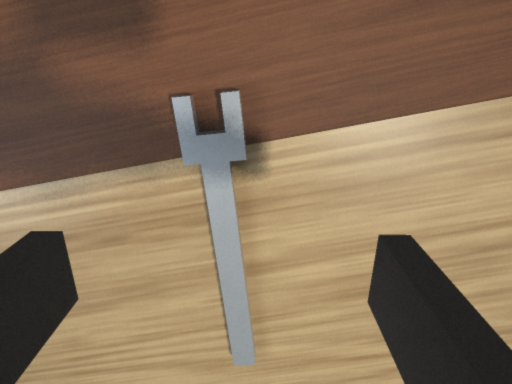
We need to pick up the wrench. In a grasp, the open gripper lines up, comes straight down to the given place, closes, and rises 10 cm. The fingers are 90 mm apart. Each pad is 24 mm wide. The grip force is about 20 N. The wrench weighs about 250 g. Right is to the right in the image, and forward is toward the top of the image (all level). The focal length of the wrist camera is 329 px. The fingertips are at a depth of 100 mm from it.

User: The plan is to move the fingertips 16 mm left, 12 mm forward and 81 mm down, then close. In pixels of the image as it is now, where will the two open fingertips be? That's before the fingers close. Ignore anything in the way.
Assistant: (119, 153) and (293, 155)

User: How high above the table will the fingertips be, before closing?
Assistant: 19 mm

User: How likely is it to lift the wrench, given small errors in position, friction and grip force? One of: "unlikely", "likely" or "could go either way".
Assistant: unlikely
